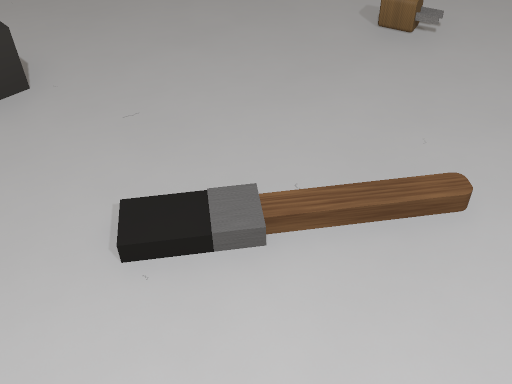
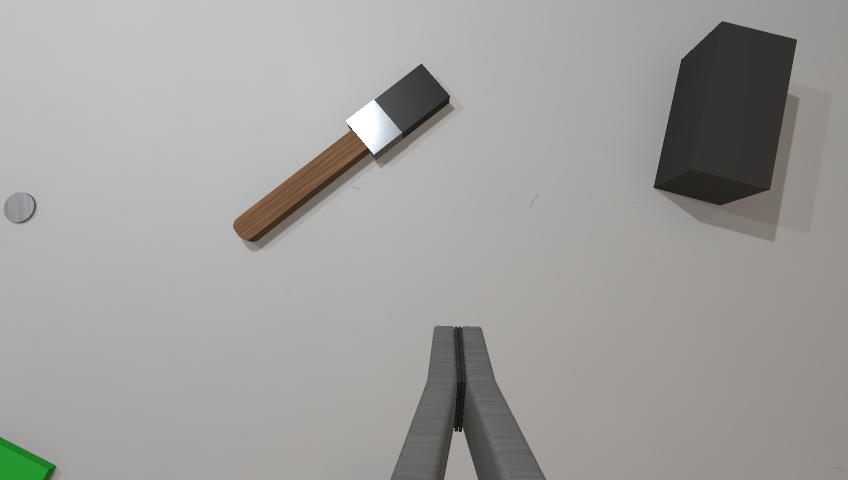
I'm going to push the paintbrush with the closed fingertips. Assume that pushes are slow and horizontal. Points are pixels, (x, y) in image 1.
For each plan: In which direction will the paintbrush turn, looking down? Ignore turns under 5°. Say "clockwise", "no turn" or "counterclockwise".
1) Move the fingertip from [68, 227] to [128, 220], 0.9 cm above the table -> no turn
